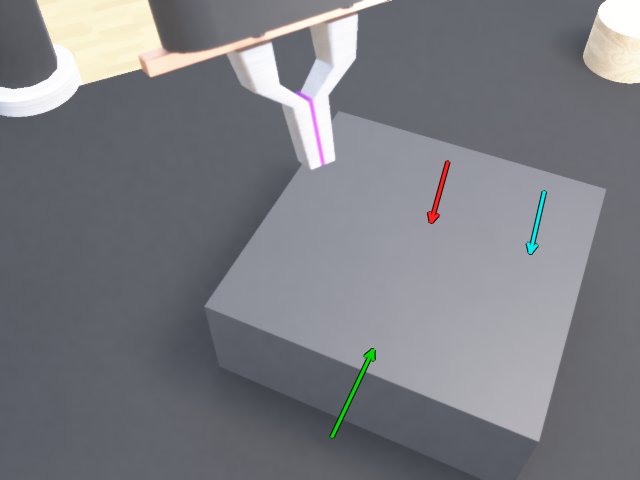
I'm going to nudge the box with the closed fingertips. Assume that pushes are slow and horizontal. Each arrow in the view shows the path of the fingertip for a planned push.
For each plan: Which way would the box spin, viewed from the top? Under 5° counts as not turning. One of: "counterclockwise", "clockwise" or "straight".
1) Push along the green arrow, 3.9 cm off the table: straight
